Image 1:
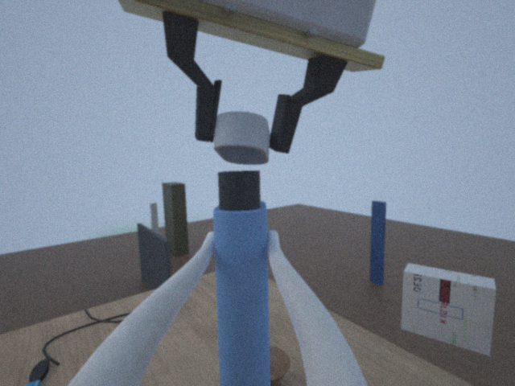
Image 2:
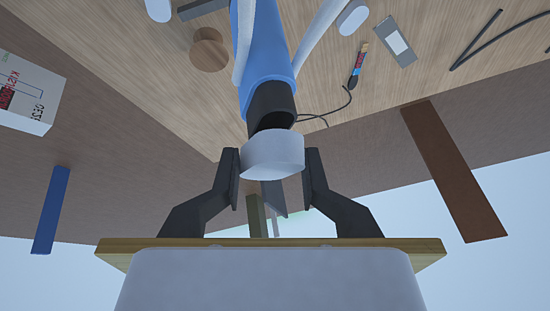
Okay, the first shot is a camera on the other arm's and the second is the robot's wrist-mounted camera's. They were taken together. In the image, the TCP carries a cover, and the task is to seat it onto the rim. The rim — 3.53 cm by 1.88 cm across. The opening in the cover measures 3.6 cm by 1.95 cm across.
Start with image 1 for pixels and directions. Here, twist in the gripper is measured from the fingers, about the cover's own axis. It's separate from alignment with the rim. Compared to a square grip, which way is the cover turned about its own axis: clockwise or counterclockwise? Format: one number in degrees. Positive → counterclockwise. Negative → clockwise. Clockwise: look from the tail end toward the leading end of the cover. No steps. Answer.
-25

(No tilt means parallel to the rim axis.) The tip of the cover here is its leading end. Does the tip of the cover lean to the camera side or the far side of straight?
It leans to the camera side, by 11°.

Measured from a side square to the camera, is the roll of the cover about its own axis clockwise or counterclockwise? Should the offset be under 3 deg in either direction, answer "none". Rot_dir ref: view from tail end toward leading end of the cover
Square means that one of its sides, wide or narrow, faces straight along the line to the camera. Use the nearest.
clockwise

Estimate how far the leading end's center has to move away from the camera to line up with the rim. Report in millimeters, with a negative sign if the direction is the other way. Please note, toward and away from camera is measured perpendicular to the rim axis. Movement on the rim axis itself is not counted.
-1.6

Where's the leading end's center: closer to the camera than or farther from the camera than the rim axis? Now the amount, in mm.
farther, 1.6 mm

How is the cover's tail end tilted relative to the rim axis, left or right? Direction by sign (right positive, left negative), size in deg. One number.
5

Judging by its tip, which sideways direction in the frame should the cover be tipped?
Right

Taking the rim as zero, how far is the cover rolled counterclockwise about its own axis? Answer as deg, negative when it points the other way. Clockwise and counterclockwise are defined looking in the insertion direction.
-5

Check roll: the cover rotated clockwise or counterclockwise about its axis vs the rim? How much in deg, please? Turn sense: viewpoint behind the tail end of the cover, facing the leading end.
clockwise, 5 deg
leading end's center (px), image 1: (242, 156)
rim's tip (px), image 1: (240, 171)
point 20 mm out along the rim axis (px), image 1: (238, 128)
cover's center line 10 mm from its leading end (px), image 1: (244, 136)
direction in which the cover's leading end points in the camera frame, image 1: [-0.06, 0.99, -0.11]
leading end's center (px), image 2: (270, 144)
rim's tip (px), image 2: (271, 130)
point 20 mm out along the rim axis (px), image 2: (277, 166)
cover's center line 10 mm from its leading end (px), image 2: (270, 163)
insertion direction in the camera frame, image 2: [-0.14, -0.90, 0.42]
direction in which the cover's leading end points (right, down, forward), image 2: [0.00, -0.96, 0.27]
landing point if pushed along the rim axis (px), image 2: (268, 131)
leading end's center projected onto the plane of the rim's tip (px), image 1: (243, 171)

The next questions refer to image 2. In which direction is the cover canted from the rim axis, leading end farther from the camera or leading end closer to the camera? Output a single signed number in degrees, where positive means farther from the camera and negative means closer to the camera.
-9

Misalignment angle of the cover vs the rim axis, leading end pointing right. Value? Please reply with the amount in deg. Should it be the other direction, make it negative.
9

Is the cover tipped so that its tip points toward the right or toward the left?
Its tip points toward the right.
